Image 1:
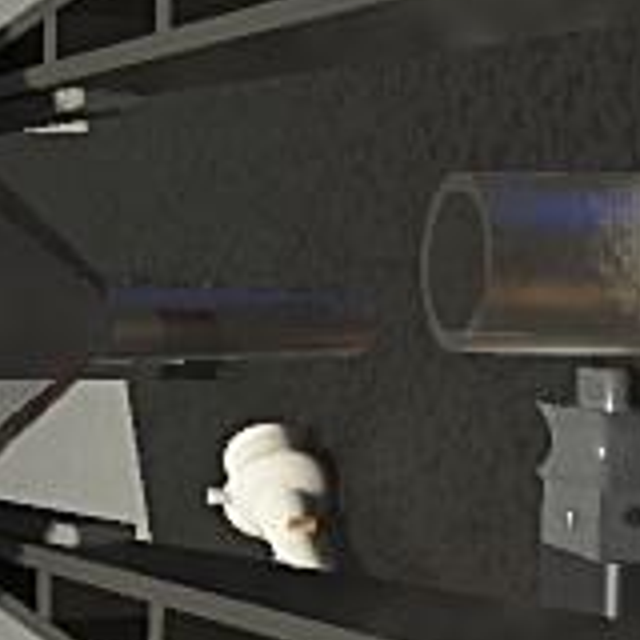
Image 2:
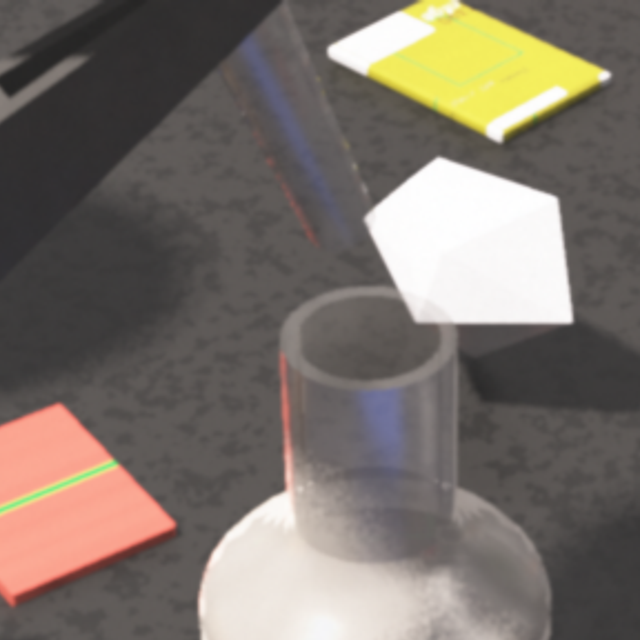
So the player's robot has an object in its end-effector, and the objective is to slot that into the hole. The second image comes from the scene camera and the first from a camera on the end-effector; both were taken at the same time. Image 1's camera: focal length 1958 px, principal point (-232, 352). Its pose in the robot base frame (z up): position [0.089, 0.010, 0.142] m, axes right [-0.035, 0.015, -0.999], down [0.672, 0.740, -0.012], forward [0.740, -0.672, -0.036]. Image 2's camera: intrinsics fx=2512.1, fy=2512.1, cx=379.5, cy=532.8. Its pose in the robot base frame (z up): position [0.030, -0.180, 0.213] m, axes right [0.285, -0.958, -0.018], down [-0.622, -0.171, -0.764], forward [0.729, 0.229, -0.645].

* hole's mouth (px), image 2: (368, 337)
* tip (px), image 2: (343, 226)
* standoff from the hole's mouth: 9.4 mm
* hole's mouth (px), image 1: (454, 262)
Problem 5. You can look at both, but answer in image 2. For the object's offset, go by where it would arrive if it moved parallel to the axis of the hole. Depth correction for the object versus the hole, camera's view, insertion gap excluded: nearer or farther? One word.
nearer
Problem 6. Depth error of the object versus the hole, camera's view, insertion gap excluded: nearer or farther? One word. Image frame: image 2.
farther
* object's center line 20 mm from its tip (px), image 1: (178, 318)
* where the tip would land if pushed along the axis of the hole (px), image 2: (346, 306)
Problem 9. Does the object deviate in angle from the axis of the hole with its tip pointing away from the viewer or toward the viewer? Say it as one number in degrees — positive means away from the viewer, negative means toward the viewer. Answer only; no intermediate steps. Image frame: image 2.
+10
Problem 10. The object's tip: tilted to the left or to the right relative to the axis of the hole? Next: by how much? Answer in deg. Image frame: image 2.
18° right
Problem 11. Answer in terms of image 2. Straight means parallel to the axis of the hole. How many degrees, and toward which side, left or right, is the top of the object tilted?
18 degrees, left
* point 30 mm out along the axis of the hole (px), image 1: (142, 257)
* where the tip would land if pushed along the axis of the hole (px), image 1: (451, 321)
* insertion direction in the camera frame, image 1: [1.00, 0.01, 0.04]
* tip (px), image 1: (354, 319)
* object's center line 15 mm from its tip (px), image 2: (288, 113)
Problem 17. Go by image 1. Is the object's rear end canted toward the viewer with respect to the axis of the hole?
yes
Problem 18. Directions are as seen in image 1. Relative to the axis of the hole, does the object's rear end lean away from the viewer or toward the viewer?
toward
